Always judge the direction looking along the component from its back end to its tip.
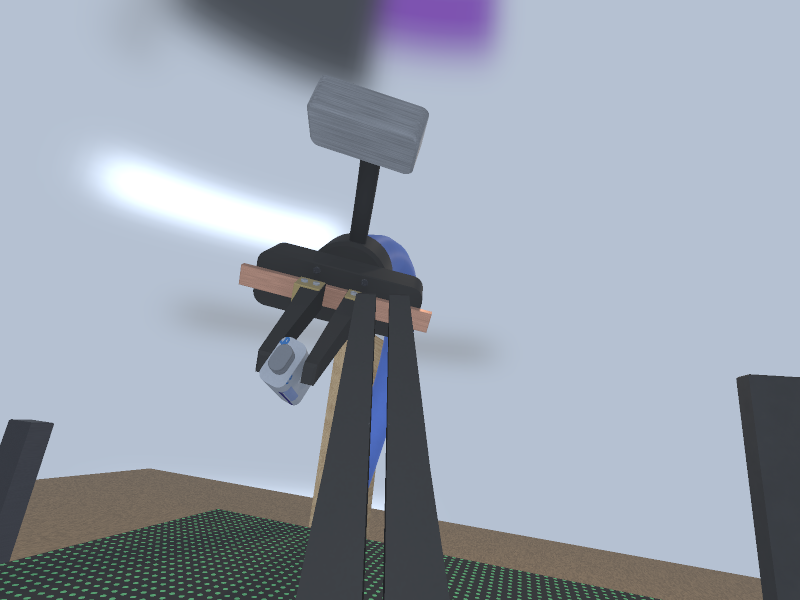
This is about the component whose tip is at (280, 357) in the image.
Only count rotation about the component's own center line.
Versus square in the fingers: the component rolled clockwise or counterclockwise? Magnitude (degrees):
Counterclockwise, 15°

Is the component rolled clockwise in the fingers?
No
